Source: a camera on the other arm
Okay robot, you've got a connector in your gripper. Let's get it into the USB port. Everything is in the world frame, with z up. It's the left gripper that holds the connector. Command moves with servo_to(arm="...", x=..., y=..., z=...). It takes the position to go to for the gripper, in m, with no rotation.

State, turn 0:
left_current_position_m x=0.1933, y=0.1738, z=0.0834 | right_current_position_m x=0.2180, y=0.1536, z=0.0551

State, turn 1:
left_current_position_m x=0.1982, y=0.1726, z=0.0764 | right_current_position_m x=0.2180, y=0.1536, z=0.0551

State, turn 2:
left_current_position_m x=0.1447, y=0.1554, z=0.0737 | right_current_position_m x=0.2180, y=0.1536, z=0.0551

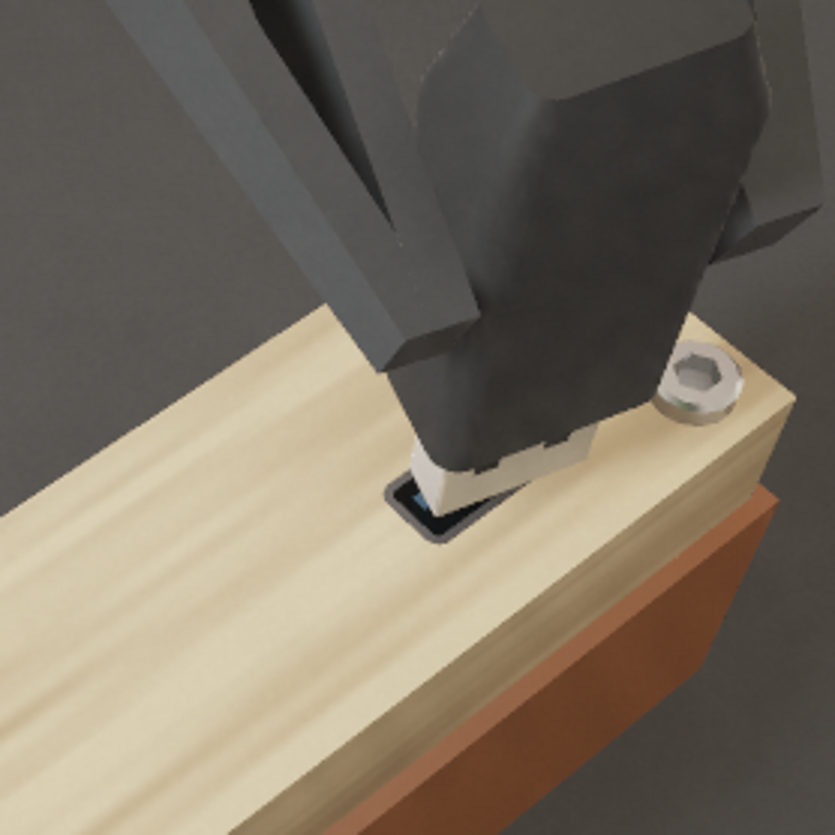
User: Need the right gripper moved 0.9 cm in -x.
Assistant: servo_to(arm="right", x=0.2090, y=0.1536, z=0.0551)
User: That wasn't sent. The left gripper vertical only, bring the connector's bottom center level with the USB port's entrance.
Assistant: servo_to(arm="left", x=0.1447, y=0.1554, z=0.0707)
